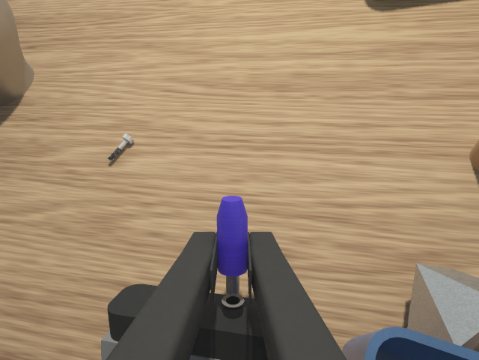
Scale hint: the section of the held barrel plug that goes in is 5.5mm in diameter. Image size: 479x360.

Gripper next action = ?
It's lined up and straight, so push it straight in.
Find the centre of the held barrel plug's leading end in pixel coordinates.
[232, 293]
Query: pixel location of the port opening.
[232, 300]
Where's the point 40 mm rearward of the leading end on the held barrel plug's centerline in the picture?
[231, 200]
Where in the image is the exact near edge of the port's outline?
[232, 304]
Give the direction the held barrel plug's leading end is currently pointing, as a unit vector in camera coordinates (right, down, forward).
[0.00, 0.97, 0.24]
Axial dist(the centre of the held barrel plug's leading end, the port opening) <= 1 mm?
no
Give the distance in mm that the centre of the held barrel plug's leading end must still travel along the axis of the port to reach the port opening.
3.6 mm
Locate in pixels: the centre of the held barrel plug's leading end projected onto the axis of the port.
[232, 292]
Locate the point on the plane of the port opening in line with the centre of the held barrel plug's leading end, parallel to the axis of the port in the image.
[232, 300]
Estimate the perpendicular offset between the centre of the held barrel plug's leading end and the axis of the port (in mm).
0.2 mm
